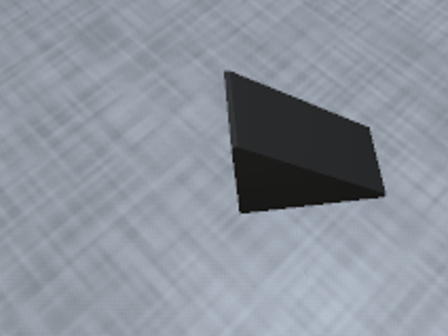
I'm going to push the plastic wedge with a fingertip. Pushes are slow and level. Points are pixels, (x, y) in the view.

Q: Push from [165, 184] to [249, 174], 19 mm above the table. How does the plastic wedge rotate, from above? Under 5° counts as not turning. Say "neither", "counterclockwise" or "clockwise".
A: counterclockwise

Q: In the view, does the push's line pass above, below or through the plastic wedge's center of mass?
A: Below it

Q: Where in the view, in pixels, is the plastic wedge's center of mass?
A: [286, 151]

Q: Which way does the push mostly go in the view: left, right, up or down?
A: right
